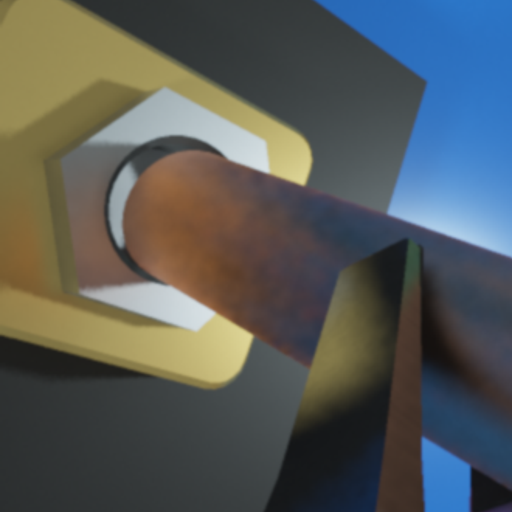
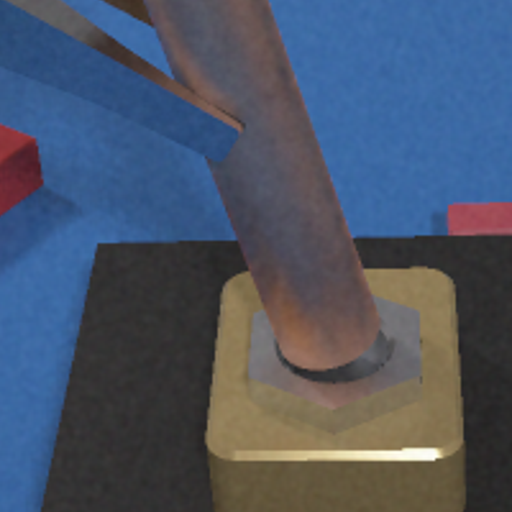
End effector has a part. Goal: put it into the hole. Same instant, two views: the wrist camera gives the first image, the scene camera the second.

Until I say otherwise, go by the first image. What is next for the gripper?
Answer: Tilt the part's rear end 13° up in the image, pivoting on its tip. Move the part 1.2 mm up in the image. Then push it straight in.
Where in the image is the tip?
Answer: (189, 216)
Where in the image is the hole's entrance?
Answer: (180, 210)
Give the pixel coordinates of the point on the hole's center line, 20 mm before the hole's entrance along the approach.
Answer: (232, 210)
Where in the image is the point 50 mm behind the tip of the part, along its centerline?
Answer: (332, 282)
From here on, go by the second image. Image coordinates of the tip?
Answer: (329, 331)
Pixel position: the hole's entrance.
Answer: (334, 343)
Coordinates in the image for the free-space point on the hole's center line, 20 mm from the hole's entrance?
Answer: (330, 282)
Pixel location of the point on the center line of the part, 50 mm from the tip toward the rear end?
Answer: (276, 187)
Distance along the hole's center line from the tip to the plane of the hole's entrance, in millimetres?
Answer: 4.1 mm
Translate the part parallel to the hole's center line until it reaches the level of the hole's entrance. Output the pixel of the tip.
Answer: (330, 343)
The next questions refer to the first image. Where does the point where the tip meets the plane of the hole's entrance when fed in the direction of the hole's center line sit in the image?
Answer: (179, 216)
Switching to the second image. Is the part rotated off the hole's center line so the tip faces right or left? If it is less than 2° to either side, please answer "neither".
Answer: Right
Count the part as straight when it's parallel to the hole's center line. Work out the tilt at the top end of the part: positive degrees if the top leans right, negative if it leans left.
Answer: -12°
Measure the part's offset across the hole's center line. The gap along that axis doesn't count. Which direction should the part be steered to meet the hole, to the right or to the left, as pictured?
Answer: It should be steered to the right.
